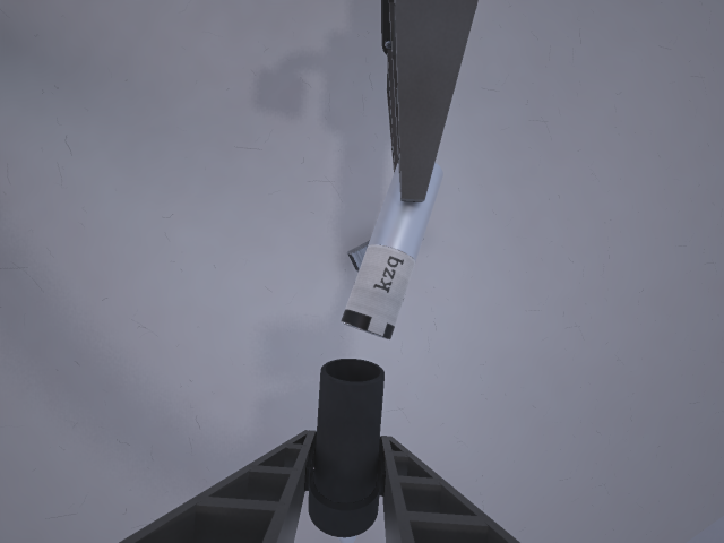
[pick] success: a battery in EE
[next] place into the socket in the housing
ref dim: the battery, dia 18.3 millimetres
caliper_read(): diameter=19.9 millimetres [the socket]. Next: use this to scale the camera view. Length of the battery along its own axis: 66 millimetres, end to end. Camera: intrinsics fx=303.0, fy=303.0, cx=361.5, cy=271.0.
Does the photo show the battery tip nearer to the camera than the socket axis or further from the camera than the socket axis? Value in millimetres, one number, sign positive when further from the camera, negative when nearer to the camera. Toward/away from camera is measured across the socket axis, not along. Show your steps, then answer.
Leading end at (365, 331), socket at (352, 369)
Gap along the axis ≈ 15.2 mm
Pushed straight in, it lands at (362, 374)
Its miss has a component of 3.7 px nearer to the camera
Scale that way ≈ 1.14 px/mm
Offset = 3.7 / 1.14 = 3.2 mm
Final answer: -3.2
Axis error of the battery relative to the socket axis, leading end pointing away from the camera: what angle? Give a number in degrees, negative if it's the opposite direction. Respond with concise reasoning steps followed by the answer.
If it were straight, the battery would be seen about 75° from end-on
It's seen about 91° from end-on
Its tail end leans 91 - 75 = 16° further from the camera, so its leading end points nearer to the camera
Final answer: -16
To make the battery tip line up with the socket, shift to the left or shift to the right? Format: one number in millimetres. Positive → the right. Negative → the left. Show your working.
Leading end at (365, 331), socket at (352, 369)
Gap along the axis ≈ 15.2 mm
Pushed straight in, it lands at (362, 374)
Its miss has a component of 9.4 px to the right
Scale that way ≈ 2.82 px/mm
Offset = 9.4 / 2.82 = 3.3 mm
Final answer: -3.3
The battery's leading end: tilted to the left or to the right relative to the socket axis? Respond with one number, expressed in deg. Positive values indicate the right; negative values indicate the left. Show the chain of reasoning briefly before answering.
Leading end at (365, 331)
30 mm back along its center line: (392, 252)
If it were straight, that would be at (371, 244)
The difference has a component of 22.4 px to the right
At about 2.85 px/mm, that's 22.4 / 2.85 = 7.9 mm
Its tail end leans asin(7.9 / 30) = 15° that way, so its leading end points to the left
Final answer: -15
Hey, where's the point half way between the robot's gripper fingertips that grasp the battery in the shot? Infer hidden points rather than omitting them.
(408, 206)
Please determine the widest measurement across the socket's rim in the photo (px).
55 px
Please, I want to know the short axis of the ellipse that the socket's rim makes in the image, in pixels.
22 px
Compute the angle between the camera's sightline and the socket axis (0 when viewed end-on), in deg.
68 deg
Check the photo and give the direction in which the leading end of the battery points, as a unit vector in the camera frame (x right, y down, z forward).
[-0.33, 0.92, -0.20]
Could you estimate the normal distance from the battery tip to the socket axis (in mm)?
4.7 mm
